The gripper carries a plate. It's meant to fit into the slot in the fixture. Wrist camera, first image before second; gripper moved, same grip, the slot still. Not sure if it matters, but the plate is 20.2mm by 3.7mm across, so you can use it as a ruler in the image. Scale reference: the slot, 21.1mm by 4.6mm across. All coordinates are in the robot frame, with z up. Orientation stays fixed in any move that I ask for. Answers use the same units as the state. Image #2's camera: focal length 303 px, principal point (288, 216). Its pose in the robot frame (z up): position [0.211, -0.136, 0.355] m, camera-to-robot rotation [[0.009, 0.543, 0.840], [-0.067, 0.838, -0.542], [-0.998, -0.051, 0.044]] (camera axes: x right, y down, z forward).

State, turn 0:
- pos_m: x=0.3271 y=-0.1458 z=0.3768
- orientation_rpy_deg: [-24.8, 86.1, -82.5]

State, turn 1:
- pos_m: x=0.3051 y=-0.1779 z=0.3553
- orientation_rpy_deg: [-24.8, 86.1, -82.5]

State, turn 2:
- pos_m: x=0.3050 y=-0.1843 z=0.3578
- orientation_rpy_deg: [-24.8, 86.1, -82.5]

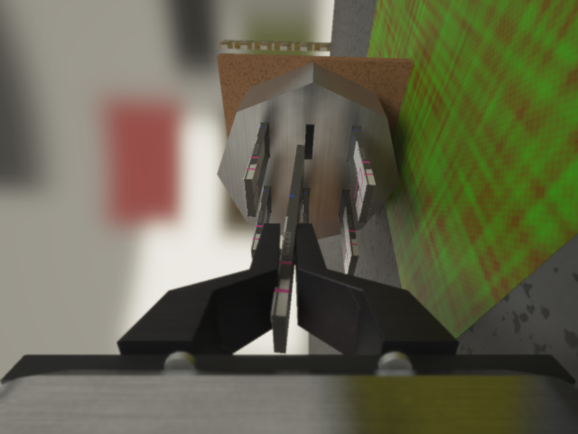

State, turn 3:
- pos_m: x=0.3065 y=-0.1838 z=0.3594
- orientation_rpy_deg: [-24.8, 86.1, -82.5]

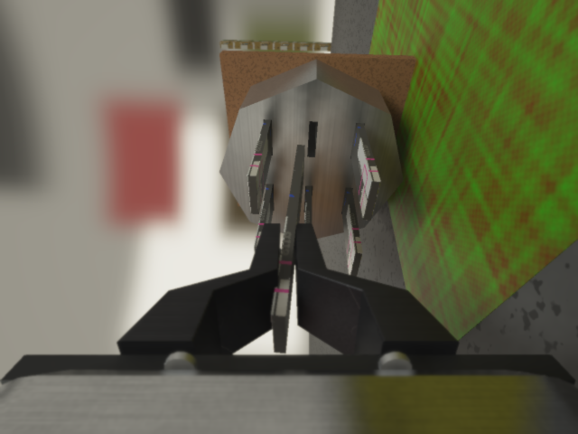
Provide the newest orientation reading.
[-24.8, 86.1, -82.5]

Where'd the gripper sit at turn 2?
x=0.3050 y=-0.1843 z=0.3578
